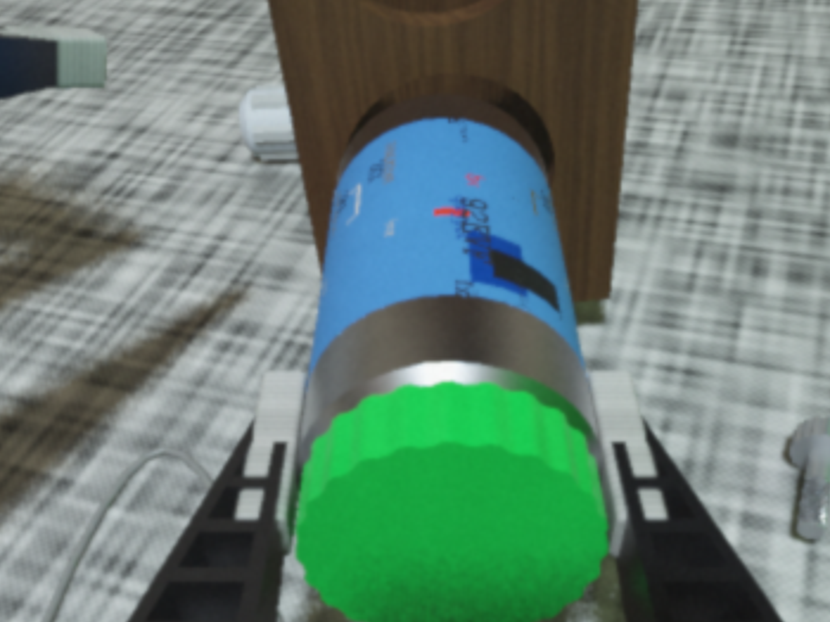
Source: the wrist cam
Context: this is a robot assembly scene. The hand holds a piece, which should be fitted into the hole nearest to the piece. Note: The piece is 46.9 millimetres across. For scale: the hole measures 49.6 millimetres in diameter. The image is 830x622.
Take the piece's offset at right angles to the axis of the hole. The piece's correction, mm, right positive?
2 mm

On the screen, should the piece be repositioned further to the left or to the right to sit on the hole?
It should be repositioned further to the right.

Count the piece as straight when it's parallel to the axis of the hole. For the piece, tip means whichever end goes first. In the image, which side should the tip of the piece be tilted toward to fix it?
Left

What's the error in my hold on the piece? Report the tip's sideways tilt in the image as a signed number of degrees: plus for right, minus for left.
2°

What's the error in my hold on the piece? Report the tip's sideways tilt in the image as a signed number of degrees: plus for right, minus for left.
2°

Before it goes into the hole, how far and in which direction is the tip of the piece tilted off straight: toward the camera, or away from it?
3° away from the camera

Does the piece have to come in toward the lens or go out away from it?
out

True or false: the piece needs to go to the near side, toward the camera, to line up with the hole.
False
